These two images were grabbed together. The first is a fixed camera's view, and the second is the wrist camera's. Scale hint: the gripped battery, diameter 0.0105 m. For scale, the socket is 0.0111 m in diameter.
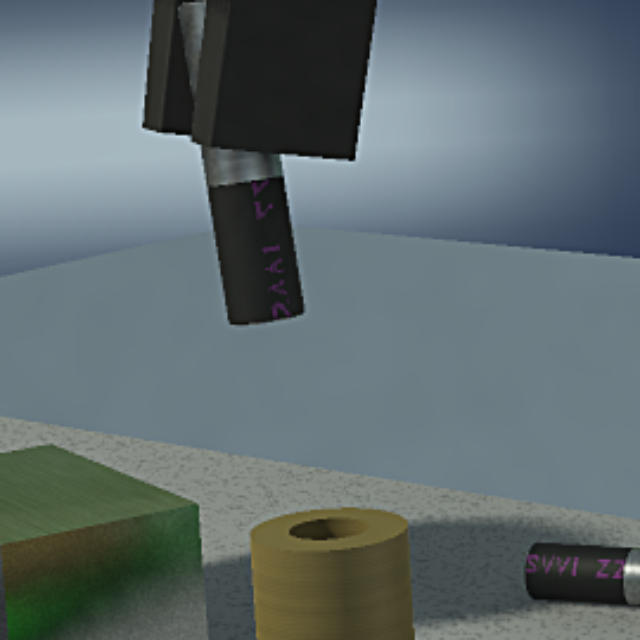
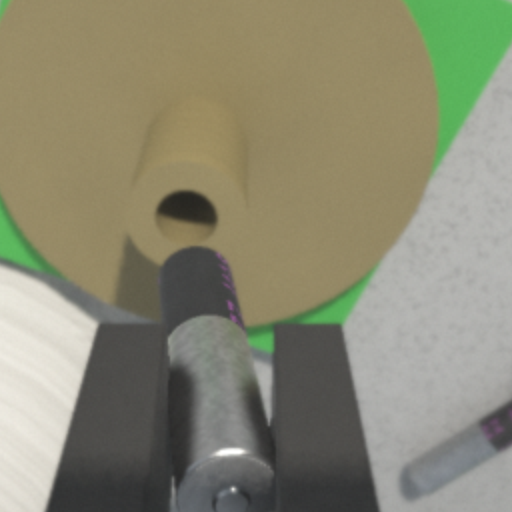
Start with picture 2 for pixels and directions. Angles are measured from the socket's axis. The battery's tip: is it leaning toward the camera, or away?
away

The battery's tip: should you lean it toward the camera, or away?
toward

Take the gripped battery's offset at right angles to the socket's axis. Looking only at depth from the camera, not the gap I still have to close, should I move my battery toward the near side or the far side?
Toward the far side.

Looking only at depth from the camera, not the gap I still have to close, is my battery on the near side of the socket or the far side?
It's on the near side.

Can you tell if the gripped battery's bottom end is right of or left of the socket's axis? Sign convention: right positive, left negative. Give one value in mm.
2.5

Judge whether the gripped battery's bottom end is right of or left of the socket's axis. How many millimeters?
Right, 2.5 mm

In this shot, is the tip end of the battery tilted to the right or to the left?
It's tilted to the left.
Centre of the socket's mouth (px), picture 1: (329, 528)
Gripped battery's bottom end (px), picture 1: (267, 319)
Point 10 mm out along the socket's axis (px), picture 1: (324, 459)
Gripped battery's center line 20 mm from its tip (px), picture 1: (244, 175)
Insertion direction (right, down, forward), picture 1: [0.04, 0.98, 0.20]
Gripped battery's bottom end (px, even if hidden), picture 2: (195, 277)
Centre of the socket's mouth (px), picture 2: (186, 218)
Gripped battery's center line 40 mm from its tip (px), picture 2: (225, 467)
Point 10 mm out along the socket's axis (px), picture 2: (182, 245)
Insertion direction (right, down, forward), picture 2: [-0.02, -0.50, 0.87]
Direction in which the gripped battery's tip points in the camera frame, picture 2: [-0.15, -0.45, 0.88]
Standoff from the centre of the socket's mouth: 29.8 mm
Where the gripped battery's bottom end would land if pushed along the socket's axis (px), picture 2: (204, 188)
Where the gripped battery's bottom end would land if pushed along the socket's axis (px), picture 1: (281, 530)
